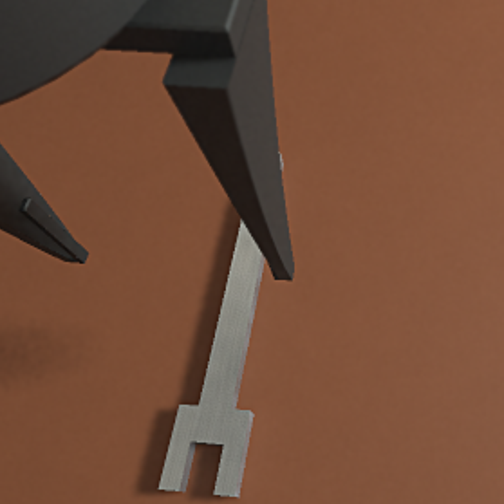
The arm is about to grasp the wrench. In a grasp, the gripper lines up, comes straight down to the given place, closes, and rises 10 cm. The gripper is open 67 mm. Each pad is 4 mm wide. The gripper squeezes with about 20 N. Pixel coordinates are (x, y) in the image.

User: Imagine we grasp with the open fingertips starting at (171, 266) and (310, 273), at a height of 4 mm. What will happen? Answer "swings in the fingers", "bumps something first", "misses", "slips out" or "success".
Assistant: success
